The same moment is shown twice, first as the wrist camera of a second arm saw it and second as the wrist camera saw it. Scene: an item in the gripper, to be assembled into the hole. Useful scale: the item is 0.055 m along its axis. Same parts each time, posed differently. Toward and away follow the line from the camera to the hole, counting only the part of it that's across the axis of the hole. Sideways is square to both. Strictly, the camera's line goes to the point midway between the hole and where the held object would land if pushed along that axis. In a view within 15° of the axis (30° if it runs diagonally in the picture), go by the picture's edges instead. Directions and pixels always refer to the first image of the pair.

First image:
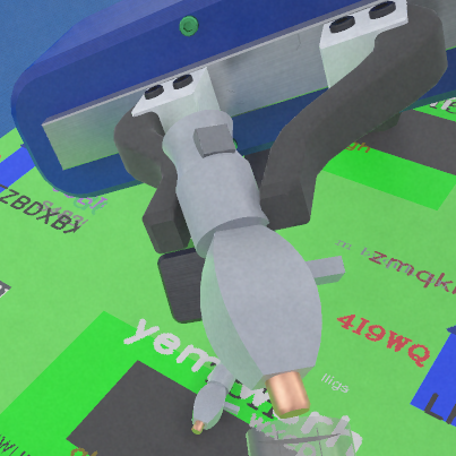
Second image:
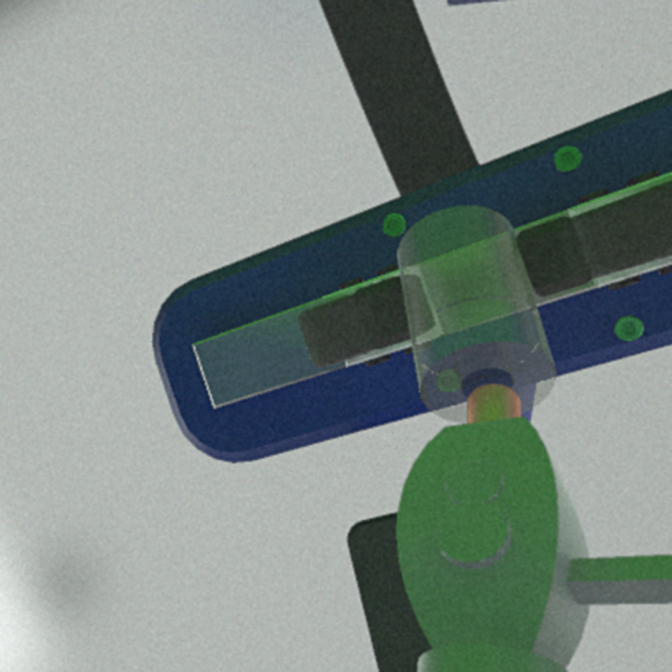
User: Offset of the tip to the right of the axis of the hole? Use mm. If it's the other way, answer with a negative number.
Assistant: 0.1
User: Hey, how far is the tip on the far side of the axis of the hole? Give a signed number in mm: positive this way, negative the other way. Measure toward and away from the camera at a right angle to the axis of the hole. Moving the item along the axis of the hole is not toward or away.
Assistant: 1.7
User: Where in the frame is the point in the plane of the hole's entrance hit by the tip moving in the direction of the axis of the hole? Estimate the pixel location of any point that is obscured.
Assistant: [297, 434]

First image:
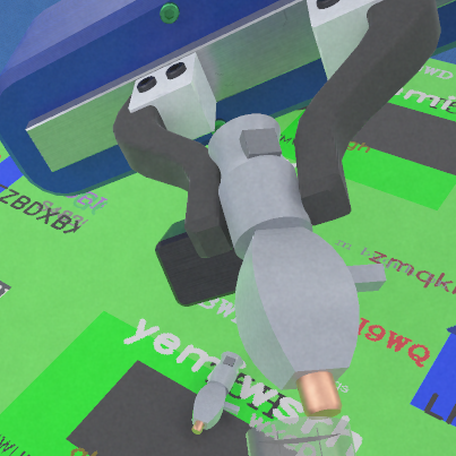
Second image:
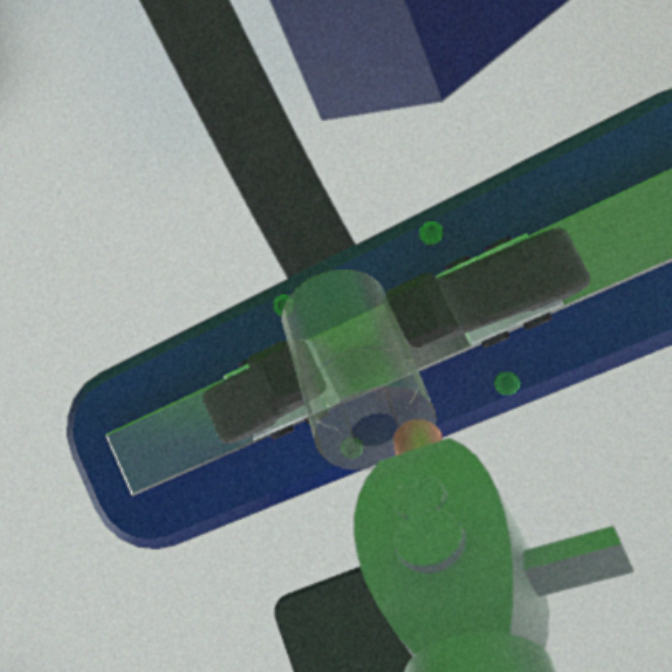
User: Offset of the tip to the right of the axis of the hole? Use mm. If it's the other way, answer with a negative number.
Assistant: 4.2
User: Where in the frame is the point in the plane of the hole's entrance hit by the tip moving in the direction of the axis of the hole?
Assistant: [327, 429]

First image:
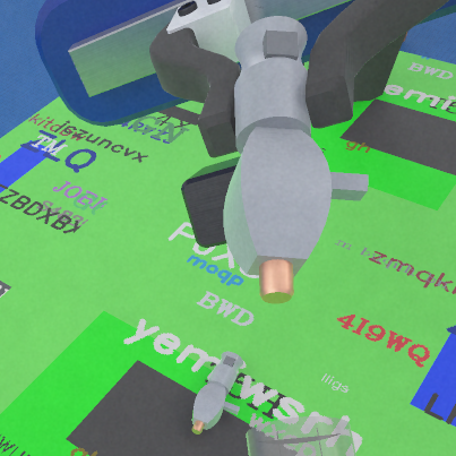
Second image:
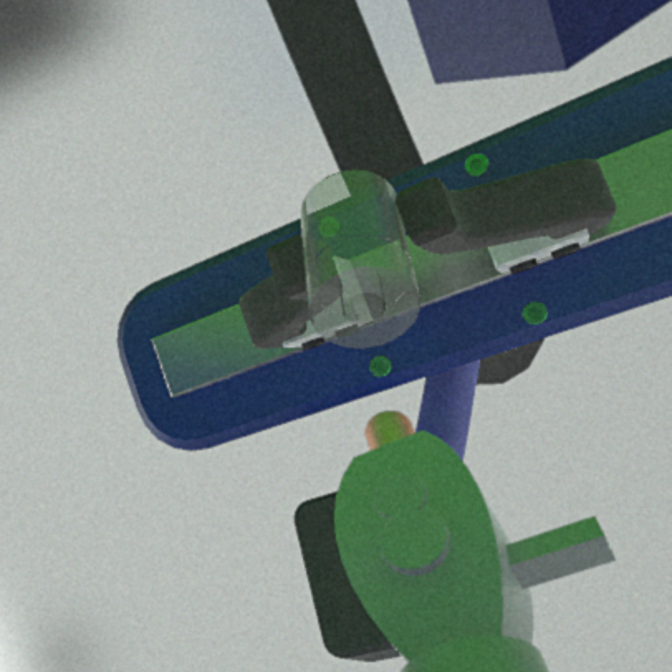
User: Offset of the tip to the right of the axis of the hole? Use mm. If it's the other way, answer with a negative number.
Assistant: 0.3
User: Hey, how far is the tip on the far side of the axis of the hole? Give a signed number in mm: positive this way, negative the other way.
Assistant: 1.7
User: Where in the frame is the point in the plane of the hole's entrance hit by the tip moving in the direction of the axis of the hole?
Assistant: [299, 433]
